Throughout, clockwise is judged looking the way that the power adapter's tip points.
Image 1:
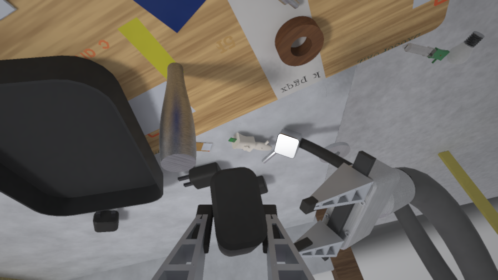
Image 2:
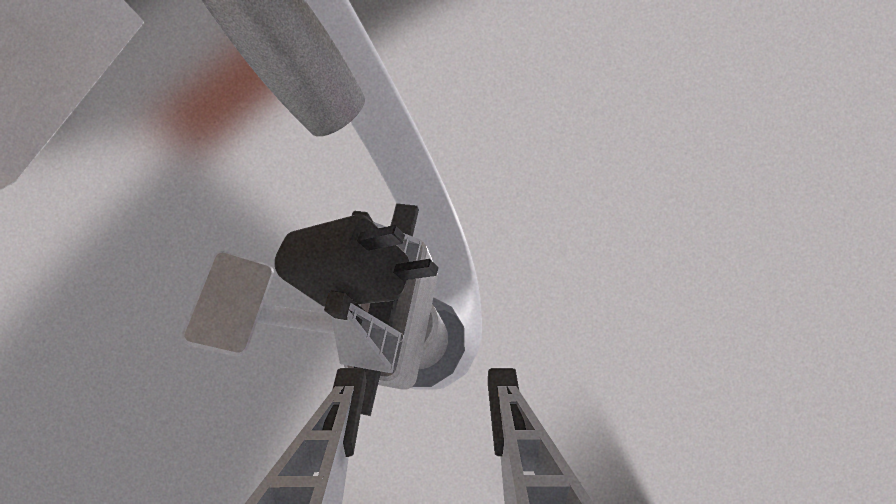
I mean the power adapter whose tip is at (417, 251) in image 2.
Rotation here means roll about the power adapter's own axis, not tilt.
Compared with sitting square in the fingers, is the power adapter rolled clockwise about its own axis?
no
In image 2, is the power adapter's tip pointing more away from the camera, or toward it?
toward
